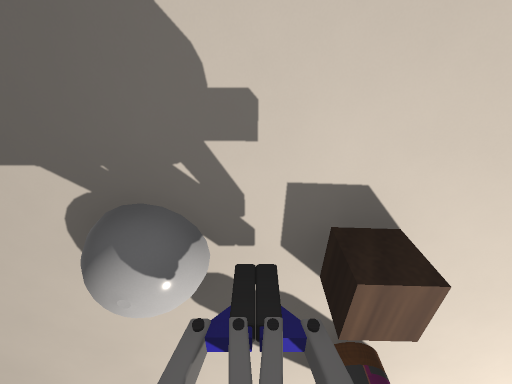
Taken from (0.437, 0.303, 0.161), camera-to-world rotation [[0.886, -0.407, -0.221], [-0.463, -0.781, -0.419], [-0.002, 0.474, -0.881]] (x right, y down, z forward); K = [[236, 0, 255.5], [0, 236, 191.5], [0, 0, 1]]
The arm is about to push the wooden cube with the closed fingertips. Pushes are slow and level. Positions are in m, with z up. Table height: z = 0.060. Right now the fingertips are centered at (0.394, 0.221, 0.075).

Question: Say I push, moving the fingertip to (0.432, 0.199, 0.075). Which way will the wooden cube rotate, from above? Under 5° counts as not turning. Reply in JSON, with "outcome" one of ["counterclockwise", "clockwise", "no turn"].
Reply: {"outcome": "no turn"}

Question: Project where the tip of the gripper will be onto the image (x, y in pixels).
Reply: (341, 274)

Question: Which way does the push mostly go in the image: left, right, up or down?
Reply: right

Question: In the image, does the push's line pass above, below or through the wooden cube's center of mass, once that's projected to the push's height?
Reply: Through it

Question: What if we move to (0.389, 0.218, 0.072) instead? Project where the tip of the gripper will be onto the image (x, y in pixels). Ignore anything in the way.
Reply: (249, 274)

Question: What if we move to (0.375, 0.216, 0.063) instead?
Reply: (230, 272)
